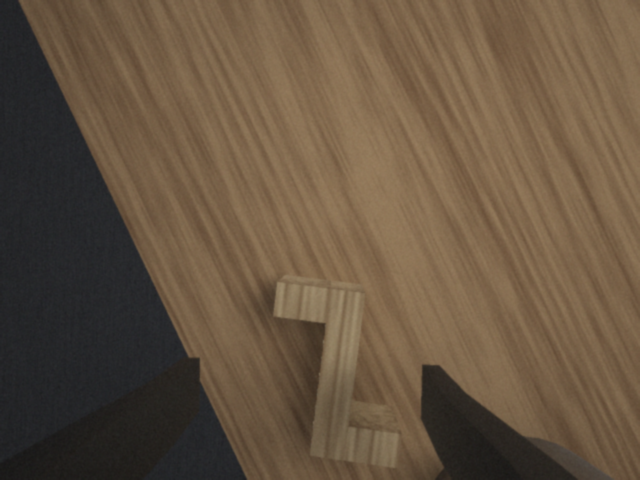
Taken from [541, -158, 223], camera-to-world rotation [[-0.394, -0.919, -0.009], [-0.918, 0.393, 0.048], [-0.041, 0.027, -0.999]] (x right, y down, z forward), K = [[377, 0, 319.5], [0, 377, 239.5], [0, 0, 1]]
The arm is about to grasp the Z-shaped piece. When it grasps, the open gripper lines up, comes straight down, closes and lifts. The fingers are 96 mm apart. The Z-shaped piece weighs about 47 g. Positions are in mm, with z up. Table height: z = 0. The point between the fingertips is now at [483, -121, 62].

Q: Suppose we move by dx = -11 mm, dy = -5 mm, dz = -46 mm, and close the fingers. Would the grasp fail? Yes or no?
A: No

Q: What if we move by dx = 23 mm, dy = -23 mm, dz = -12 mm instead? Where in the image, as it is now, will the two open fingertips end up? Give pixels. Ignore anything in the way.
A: [233, 310] and [441, 315]

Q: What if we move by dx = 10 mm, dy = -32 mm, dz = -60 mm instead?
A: [277, 307] and [441, 311]

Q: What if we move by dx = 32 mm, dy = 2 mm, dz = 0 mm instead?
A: [166, 318] and [387, 324]

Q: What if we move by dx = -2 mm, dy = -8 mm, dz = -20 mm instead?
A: [231, 365] and [429, 371]

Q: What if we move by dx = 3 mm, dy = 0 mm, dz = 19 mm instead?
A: [178, 397] and [429, 406]

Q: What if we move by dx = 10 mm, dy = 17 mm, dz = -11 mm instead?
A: [166, 369] and [372, 376]

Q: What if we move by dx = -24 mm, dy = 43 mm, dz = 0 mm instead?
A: [133, 469] and [350, 478]

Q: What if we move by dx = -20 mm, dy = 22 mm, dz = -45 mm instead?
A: [207, 399] and [380, 405]
